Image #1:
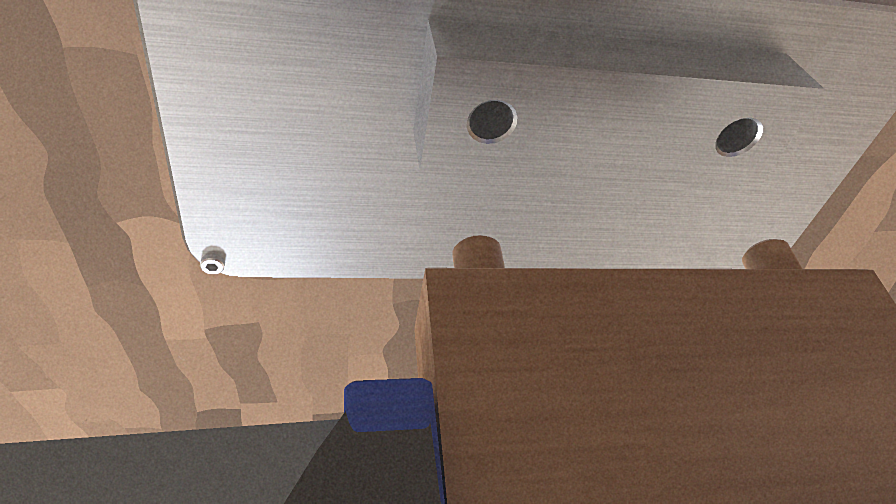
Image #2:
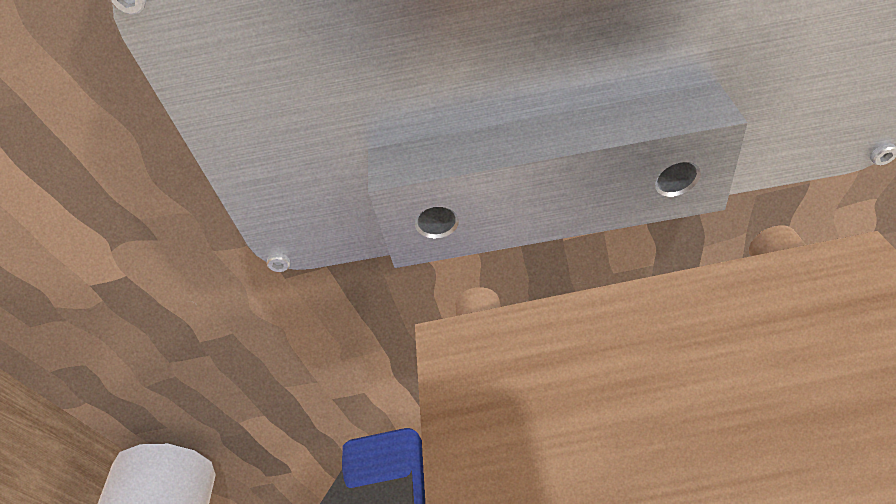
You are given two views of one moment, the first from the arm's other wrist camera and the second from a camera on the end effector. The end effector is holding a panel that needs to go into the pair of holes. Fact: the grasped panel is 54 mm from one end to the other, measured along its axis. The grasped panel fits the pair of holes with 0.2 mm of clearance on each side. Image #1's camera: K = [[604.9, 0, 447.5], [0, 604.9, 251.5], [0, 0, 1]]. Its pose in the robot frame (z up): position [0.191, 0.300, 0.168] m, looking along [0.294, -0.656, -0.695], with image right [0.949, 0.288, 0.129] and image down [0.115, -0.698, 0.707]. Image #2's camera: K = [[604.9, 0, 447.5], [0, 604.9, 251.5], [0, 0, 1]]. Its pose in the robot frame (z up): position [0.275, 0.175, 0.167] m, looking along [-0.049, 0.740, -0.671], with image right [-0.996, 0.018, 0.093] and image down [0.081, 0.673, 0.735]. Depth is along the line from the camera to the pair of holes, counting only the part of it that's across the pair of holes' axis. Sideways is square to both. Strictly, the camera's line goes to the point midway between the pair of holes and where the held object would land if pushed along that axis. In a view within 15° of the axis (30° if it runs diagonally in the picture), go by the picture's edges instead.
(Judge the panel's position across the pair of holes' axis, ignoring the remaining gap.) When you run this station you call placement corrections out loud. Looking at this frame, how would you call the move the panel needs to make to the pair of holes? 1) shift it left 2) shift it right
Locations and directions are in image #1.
2
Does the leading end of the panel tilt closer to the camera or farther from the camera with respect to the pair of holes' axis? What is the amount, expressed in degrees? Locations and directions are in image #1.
Closer, 4.7 deg
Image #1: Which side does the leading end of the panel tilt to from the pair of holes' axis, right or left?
Right
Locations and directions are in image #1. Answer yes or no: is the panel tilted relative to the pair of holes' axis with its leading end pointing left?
No
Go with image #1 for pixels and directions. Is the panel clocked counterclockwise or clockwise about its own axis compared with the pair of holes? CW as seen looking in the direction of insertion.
Counterclockwise
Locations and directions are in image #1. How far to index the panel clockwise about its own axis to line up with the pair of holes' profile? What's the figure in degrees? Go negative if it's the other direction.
1.7
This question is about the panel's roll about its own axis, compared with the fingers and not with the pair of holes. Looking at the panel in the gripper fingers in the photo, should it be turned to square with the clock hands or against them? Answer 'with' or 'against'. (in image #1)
against
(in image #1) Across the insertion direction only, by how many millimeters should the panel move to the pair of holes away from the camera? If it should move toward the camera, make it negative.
-1 mm
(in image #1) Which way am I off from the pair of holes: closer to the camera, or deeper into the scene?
Deeper into the scene.
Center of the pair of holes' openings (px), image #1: x=620, y=130
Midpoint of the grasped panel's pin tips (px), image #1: x=625, y=249
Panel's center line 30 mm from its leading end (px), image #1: x=695, y=443
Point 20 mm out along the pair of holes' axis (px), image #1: x=664, y=205
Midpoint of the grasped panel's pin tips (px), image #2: x=621, y=271
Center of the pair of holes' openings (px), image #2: x=556, y=201
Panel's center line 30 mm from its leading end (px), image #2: x=696, y=440
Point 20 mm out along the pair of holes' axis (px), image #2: x=581, y=282
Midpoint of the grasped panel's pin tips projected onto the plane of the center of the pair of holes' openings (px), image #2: x=584, y=173
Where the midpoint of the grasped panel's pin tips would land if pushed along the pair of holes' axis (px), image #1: x=581, y=156
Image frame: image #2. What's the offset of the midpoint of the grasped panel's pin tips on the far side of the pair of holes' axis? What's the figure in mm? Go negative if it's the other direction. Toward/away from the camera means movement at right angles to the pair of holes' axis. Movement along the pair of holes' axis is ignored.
-4
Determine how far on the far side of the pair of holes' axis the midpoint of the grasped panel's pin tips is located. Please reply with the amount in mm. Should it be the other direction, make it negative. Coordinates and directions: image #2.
-4
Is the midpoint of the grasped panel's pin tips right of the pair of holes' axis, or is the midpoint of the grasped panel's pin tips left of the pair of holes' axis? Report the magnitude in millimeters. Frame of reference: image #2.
Right, 7 mm
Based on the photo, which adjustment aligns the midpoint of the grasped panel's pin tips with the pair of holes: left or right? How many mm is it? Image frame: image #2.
Left, 7 mm
